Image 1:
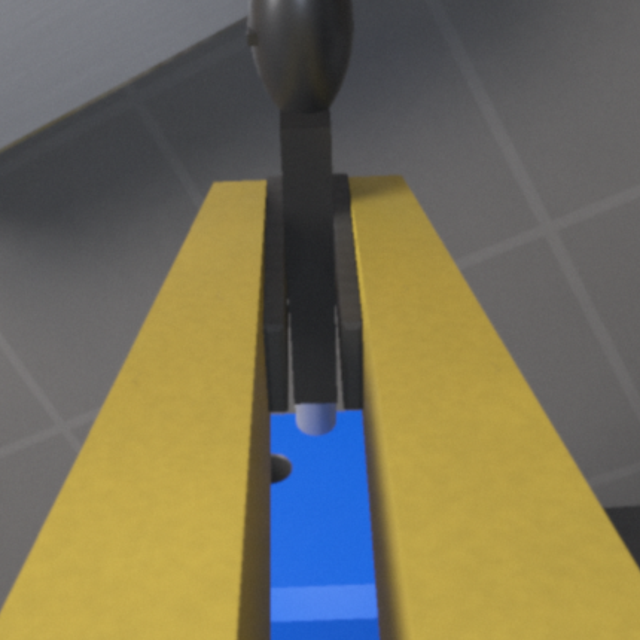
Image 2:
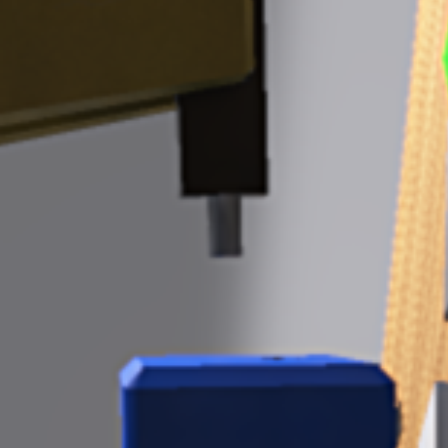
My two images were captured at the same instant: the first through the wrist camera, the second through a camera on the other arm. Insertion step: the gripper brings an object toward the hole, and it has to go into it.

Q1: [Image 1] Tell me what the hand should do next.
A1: Shift the object 5 mm left and 7 mm away from the camera. Then push it straight in.
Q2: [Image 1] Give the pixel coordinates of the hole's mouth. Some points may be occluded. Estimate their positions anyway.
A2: (270, 468)
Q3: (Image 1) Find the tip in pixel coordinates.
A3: (316, 422)
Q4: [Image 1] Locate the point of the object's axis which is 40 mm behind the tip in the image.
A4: (302, 60)
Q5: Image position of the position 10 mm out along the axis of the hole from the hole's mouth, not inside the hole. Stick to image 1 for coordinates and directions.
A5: (263, 400)
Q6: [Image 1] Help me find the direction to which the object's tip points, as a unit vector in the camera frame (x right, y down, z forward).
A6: [0.06, 0.85, 0.53]
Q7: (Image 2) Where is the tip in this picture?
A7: (225, 257)
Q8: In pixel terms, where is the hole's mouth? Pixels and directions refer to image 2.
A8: (274, 358)
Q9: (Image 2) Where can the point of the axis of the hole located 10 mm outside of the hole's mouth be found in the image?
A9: (274, 278)
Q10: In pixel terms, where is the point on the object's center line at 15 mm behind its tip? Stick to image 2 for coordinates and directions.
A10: (221, 125)
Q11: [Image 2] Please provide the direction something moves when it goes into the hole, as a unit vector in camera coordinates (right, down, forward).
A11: [0.01, 0.99, 0.17]
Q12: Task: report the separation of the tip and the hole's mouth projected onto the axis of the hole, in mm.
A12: 12 mm
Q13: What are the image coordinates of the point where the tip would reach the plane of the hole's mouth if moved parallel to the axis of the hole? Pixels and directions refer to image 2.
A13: (226, 361)
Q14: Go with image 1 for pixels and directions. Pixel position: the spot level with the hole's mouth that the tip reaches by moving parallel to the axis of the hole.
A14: (323, 510)
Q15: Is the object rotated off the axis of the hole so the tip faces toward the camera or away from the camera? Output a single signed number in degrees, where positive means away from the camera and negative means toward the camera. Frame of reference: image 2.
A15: +2
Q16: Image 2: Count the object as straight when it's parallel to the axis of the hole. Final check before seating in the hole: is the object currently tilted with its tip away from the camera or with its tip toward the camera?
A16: It is tilted with its tip 2° away from the camera.
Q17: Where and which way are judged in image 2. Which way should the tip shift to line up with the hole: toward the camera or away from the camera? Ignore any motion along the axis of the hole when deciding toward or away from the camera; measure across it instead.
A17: away
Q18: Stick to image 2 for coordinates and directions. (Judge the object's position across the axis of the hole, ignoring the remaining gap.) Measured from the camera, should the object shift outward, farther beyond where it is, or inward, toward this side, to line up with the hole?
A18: Outward
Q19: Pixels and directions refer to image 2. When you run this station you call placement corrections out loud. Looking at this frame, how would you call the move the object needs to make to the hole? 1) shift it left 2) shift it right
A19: 2
